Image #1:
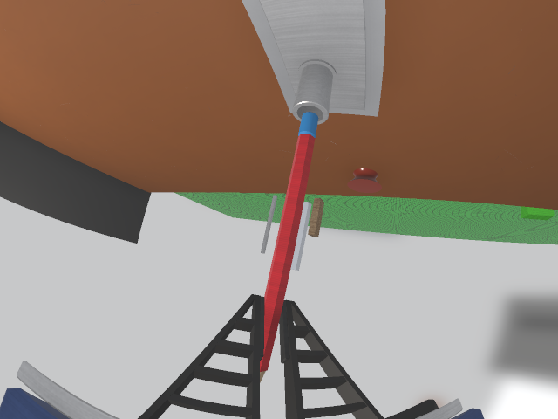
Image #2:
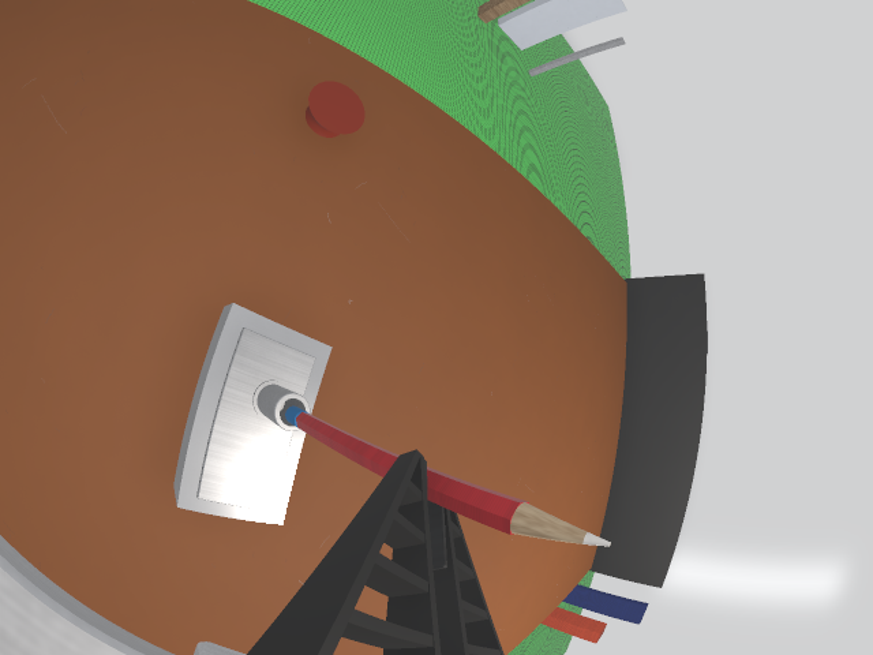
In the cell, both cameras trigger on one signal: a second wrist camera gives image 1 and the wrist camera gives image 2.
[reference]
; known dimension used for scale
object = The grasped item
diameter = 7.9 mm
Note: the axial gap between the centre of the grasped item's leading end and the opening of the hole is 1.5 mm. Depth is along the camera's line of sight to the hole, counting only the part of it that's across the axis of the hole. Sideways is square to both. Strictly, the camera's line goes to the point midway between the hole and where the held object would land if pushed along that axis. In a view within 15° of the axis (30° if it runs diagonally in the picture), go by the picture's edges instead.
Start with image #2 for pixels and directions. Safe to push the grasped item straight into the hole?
Yes. It's lined up and straight, so push it straight in.
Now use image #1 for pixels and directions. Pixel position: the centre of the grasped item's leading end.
(310, 115)
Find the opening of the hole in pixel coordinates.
(310, 114)
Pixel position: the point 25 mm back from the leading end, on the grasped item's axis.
(302, 160)
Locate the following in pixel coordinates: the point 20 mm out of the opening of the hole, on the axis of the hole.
(303, 148)
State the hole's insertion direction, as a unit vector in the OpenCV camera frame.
[0.21, -0.95, 0.22]
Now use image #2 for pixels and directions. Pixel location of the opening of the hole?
(292, 412)
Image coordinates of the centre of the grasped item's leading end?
(292, 414)
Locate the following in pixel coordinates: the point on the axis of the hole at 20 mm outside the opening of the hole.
(310, 422)
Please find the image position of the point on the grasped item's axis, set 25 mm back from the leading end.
(315, 427)
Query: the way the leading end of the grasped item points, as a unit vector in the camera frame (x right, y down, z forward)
[-0.71, 0.01, 0.71]
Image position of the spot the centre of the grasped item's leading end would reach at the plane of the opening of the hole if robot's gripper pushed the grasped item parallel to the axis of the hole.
(291, 413)
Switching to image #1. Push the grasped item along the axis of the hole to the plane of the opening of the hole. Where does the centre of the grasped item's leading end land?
(310, 113)
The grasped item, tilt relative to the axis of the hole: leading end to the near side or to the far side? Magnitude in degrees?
0°
